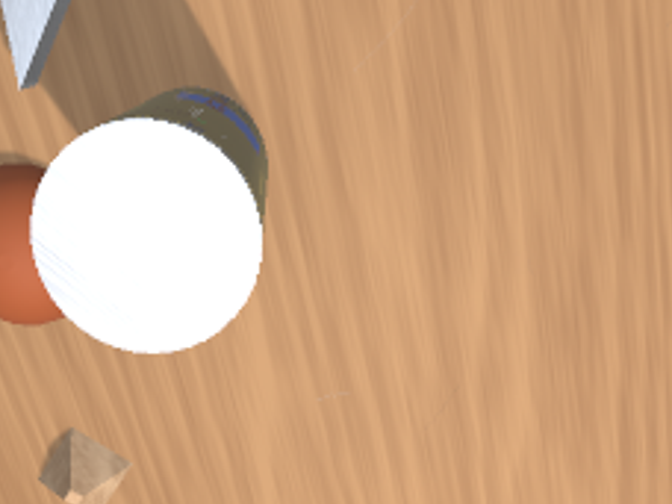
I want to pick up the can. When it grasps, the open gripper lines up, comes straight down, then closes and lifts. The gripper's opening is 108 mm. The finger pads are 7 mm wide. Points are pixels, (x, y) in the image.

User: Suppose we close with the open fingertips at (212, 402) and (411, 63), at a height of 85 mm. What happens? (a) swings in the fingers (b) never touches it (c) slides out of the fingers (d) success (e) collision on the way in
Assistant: b
